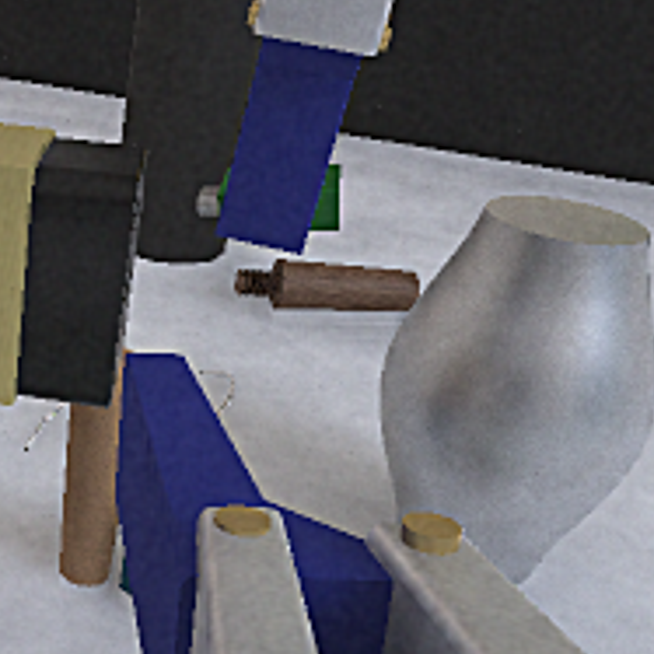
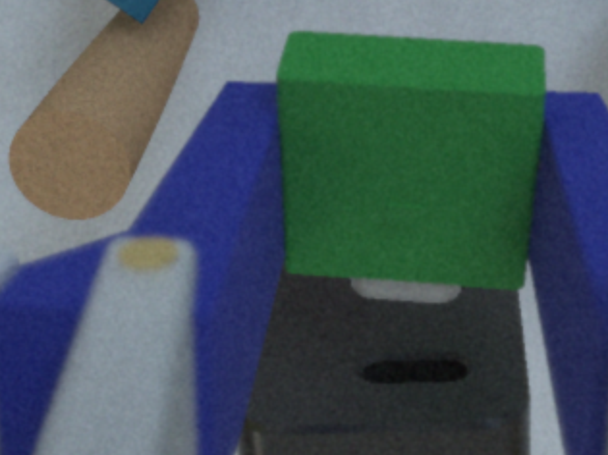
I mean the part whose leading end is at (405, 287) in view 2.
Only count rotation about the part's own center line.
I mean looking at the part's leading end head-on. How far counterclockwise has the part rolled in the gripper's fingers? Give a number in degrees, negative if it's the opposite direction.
3.3
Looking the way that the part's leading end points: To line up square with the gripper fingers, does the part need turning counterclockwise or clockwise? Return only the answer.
counterclockwise
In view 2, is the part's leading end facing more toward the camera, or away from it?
away
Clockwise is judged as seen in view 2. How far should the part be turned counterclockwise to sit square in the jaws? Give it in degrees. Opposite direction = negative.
3.3
